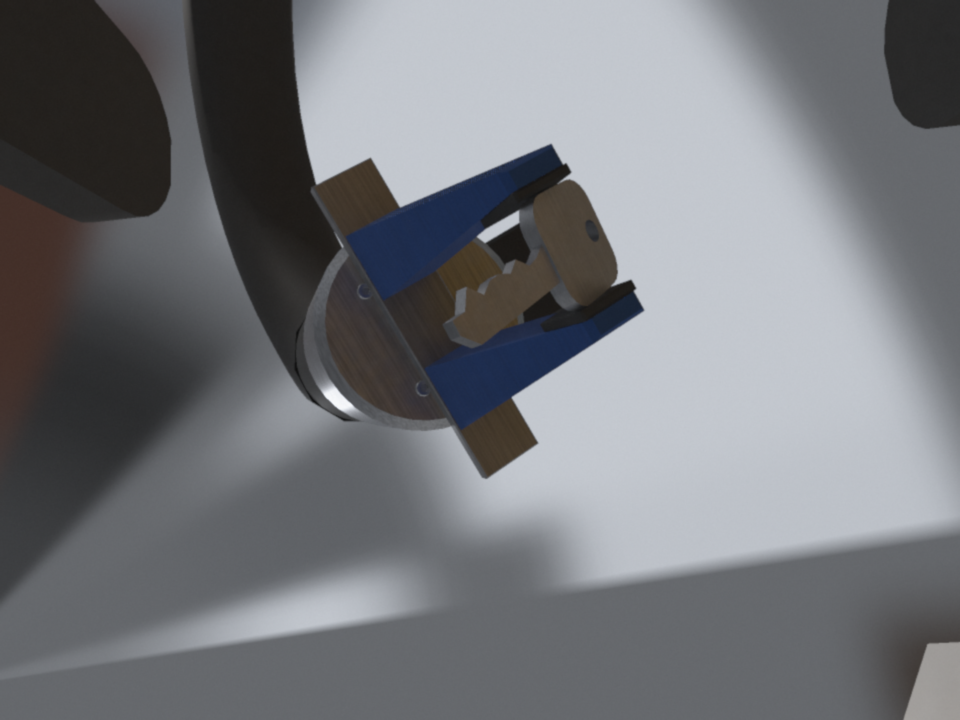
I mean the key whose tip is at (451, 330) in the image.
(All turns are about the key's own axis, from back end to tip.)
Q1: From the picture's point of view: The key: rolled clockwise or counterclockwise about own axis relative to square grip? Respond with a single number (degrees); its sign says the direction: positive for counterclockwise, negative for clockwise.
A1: -5

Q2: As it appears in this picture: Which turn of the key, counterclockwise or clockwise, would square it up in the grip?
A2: Counterclockwise
